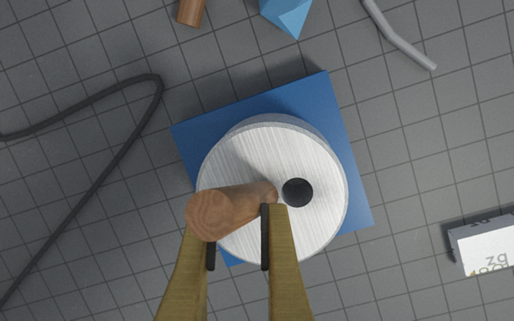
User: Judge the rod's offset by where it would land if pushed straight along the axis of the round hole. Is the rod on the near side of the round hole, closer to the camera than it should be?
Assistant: No
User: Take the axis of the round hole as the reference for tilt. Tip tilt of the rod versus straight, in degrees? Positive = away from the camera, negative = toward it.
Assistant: +15.2°
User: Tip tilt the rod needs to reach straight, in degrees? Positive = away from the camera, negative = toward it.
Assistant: -15.2°
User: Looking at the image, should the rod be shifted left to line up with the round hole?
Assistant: No
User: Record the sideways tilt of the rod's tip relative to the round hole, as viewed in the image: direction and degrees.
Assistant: Right, 8.9°
